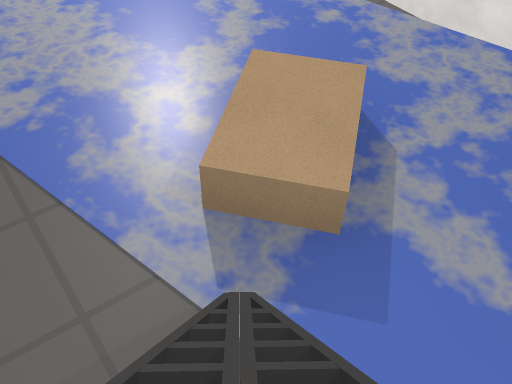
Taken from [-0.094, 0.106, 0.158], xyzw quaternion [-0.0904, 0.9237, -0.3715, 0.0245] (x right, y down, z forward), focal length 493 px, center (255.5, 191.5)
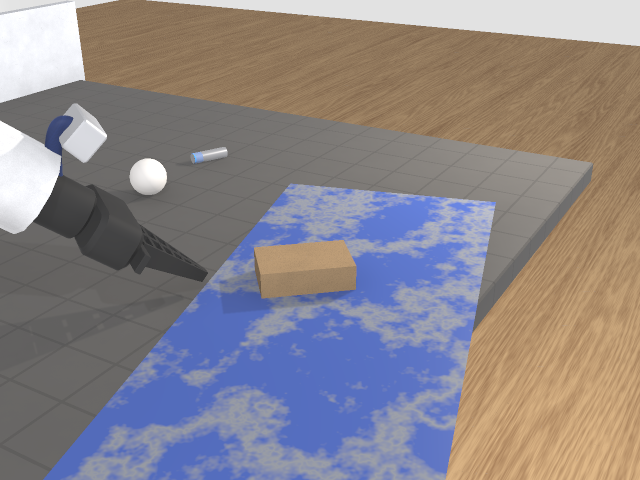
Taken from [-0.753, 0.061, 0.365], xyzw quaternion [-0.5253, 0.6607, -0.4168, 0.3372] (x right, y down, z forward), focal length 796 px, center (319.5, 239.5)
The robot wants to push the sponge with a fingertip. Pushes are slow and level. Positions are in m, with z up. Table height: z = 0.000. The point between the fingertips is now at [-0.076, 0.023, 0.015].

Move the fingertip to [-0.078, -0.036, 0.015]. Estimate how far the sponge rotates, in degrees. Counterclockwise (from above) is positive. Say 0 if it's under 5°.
0

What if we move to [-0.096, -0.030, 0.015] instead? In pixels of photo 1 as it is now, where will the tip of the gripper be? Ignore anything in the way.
[317, 200]

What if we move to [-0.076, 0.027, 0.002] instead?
[237, 336]

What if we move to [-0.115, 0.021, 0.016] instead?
[359, 320]

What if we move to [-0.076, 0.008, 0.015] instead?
[248, 269]
